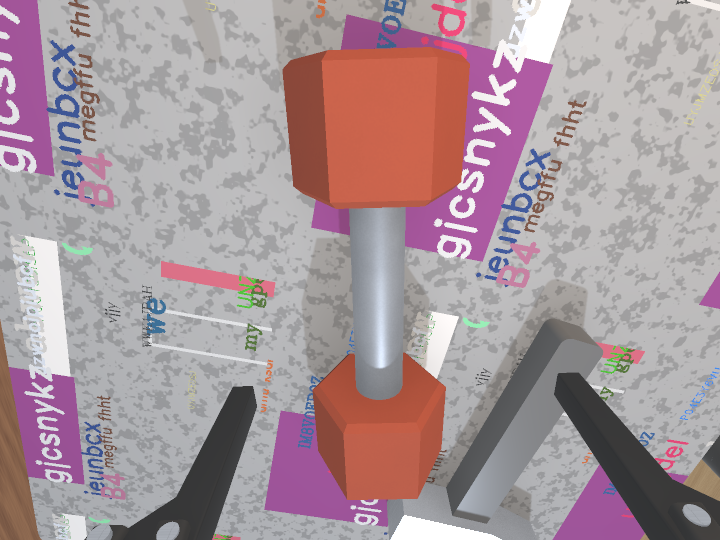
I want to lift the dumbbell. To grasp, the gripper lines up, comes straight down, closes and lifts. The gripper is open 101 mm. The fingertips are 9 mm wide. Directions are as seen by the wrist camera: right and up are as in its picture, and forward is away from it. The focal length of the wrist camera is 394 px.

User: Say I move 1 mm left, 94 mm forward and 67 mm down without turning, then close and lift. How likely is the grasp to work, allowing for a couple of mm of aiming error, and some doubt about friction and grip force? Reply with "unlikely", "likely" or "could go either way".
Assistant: unlikely

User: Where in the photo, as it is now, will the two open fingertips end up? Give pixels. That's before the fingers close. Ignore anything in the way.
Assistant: [296, 459] and [471, 453]

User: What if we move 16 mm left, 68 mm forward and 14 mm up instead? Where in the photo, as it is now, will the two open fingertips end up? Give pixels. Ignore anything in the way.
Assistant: [258, 326] and [456, 317]

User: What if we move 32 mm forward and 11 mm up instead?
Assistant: [275, 346] and [517, 335]
